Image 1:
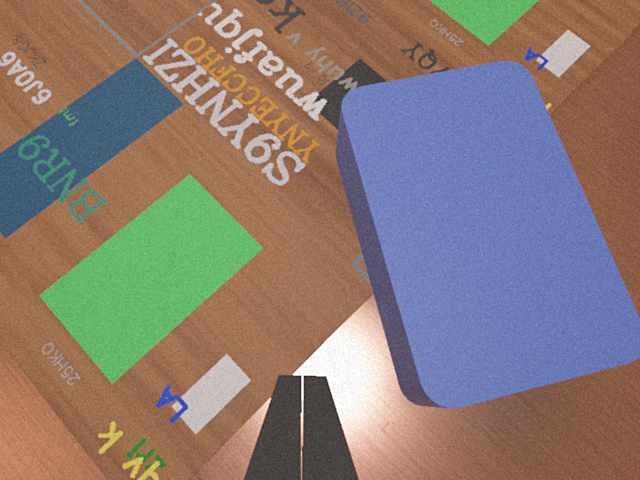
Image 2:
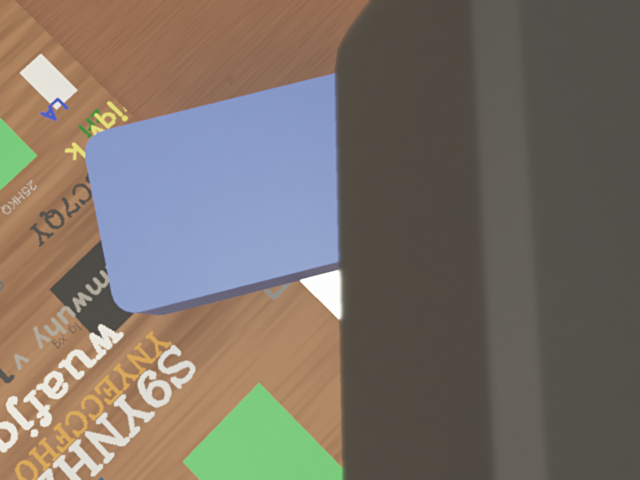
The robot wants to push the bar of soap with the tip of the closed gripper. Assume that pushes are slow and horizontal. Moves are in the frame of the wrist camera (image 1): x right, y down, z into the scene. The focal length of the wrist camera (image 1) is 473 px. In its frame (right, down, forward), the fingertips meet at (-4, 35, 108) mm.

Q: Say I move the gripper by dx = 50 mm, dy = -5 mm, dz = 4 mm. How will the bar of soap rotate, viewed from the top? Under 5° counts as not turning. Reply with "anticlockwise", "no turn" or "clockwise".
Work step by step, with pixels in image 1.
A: The push goes from (302, 393) to (515, 365).
In image 1, it goes mostly right.
The center of mass is at (466, 229). Projected to the push's height, it's at (476, 219).
The push's line passes below the center of mass.
Pushing right, below the center of mass, turns it counterclockwise.
Answer: anticlockwise

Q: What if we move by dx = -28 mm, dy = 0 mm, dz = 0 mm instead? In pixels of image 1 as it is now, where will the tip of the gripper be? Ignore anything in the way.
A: (180, 393)

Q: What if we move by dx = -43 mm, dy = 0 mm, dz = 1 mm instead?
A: (115, 391)

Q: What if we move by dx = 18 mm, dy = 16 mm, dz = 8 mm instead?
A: (379, 447)

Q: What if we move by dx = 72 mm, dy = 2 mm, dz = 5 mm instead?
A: (605, 395)

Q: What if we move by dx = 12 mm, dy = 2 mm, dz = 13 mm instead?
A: (352, 385)
